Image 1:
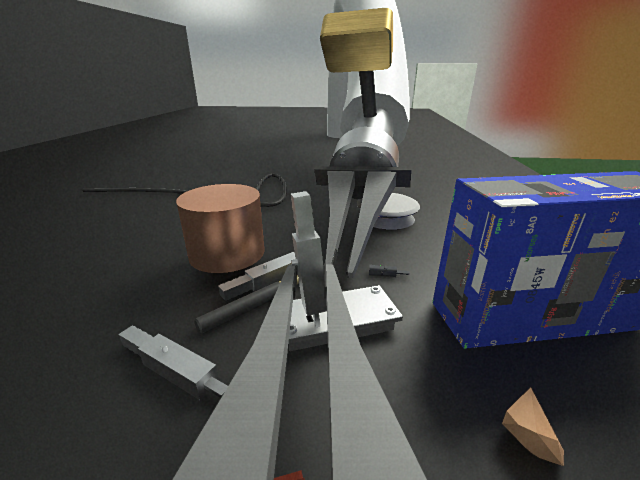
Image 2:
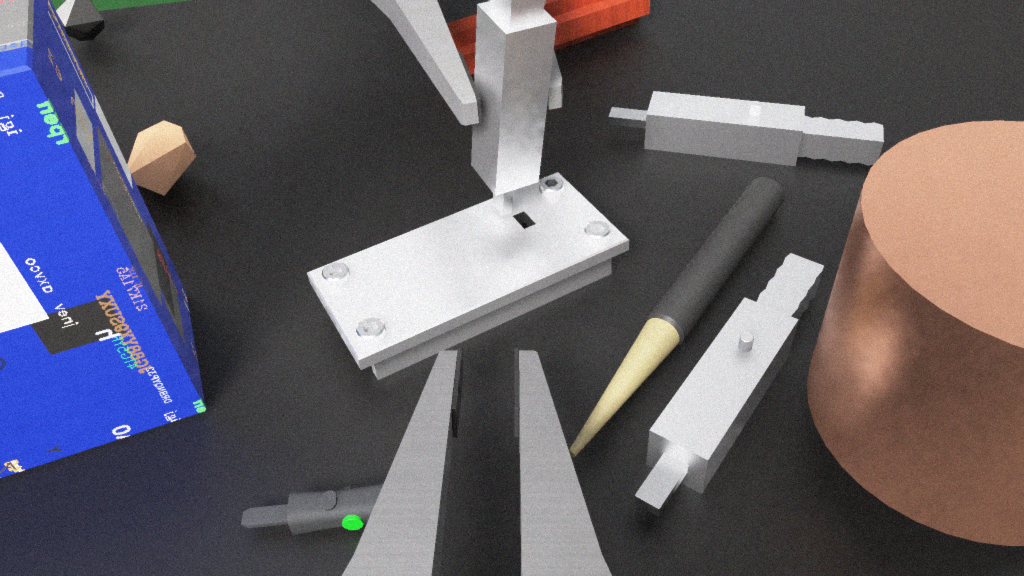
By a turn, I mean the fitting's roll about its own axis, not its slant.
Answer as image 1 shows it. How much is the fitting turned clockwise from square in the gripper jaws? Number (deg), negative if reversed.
-15
